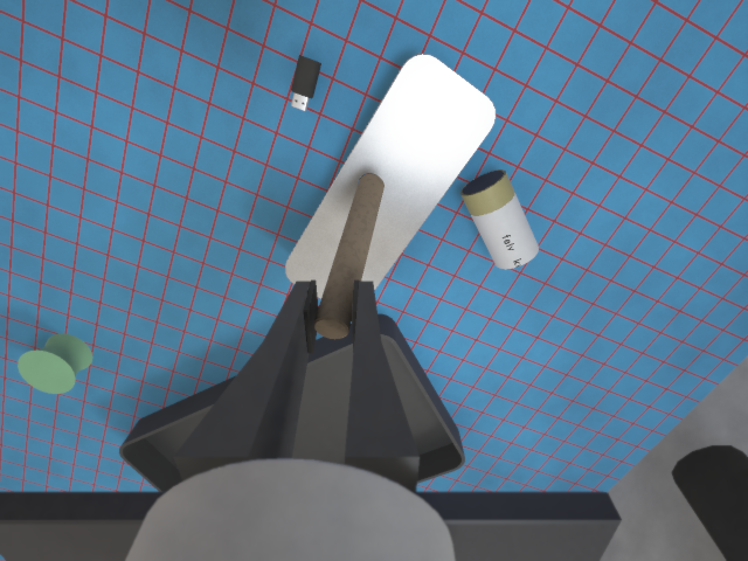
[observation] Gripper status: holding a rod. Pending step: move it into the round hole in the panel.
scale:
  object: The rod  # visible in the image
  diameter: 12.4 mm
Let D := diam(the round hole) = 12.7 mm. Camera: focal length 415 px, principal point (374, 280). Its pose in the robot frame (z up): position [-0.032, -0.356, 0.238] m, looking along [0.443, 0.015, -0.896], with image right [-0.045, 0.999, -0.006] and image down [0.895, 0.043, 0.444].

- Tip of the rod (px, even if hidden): (371, 184)
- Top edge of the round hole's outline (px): (369, 173)
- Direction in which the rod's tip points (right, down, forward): [0.16, -0.73, 0.67]
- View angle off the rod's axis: 35.4°
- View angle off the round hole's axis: 13.5°

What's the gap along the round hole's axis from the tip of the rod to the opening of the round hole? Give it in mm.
Unclear from nearly end-on: about 0 to 15 mm. A look from the side would help.
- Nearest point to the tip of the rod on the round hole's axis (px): (369, 191)
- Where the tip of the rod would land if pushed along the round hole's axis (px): (372, 178)

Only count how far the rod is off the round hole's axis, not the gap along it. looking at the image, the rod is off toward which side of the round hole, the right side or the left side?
the right side

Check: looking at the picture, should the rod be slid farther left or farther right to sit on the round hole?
Farther left

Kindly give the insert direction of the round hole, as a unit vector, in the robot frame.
[0.00, 0.00, -1.00]

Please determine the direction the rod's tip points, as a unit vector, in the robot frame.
[-0.36, 0.14, -0.92]

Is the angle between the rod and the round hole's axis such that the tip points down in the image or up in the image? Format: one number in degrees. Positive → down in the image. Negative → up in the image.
-20.8

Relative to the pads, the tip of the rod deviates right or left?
Right

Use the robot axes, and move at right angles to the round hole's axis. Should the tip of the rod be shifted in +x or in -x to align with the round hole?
+x

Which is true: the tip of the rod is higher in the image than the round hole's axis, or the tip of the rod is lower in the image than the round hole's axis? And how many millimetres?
Higher, 3.5 mm

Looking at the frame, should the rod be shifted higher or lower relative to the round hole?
Lower
